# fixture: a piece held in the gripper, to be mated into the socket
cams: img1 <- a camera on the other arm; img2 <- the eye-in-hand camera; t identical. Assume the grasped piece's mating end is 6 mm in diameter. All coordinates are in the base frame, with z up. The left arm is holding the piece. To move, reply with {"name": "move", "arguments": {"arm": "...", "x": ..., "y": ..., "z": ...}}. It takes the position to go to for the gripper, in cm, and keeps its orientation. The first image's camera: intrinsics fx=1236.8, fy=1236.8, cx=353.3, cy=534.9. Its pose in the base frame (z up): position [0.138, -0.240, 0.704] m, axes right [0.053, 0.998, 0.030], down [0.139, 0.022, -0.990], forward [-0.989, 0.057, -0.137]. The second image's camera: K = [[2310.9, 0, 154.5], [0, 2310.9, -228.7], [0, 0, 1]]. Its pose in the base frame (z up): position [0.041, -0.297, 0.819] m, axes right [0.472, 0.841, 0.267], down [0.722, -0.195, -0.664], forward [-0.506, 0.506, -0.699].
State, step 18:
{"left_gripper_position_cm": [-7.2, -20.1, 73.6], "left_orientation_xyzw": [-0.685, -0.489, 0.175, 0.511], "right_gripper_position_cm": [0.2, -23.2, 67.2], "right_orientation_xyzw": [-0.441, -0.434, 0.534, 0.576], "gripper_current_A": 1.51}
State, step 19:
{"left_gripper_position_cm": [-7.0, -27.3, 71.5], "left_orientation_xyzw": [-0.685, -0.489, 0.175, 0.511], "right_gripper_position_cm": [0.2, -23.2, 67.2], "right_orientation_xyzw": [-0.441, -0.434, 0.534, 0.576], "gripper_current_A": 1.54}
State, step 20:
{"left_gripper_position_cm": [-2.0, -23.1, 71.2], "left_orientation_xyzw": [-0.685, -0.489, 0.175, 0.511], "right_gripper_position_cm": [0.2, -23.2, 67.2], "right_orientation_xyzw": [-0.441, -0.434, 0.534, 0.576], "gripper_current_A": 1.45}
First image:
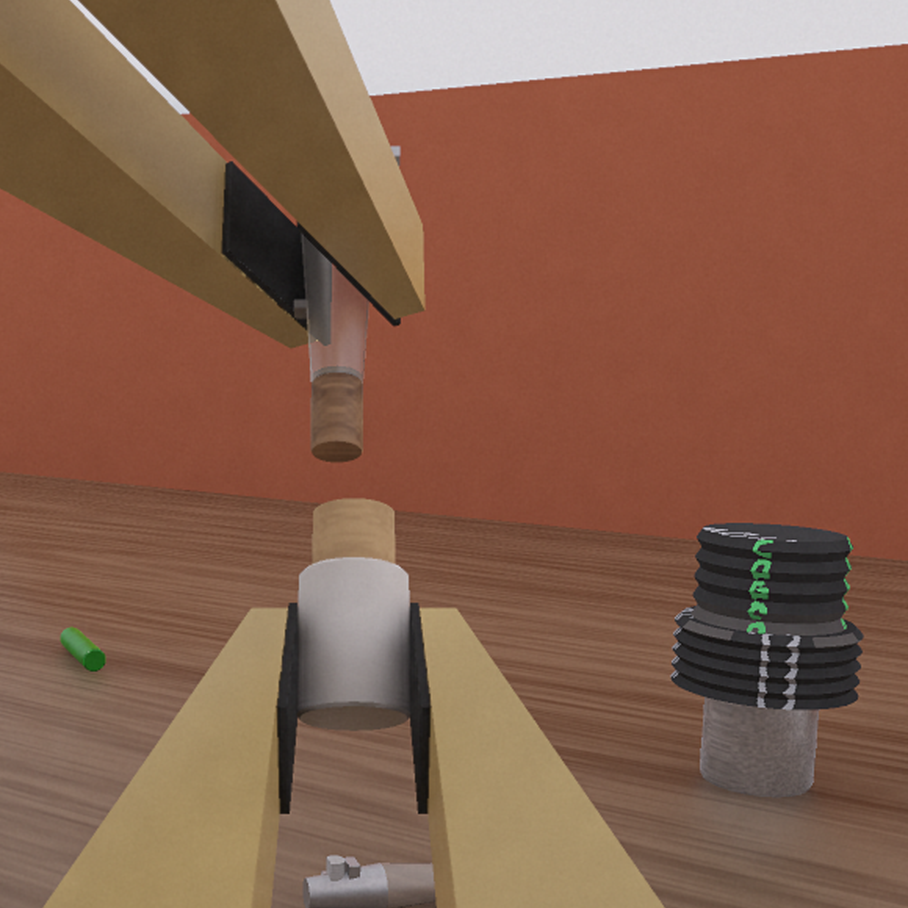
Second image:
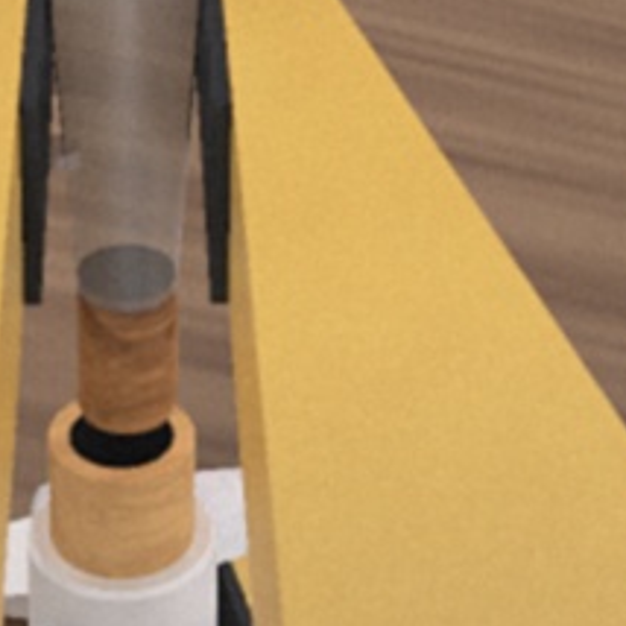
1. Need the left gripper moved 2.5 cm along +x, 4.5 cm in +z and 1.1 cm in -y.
{"name": "move", "arguments": {"arm": "left", "x": 0.5, "y": -24.2, "z": 75.7}}

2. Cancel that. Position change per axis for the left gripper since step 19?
[5.0, 4.2, -0.3]
